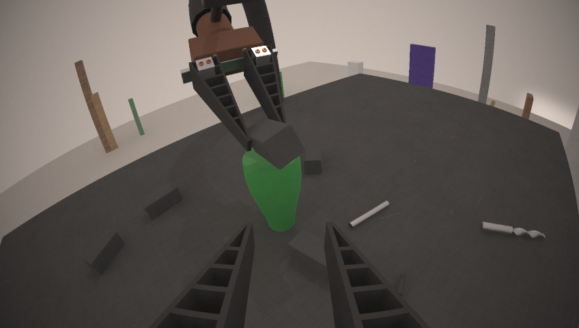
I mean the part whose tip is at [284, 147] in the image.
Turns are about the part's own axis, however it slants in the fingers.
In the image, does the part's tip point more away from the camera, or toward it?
toward
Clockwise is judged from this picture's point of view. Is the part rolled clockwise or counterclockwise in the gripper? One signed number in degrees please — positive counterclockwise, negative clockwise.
+18
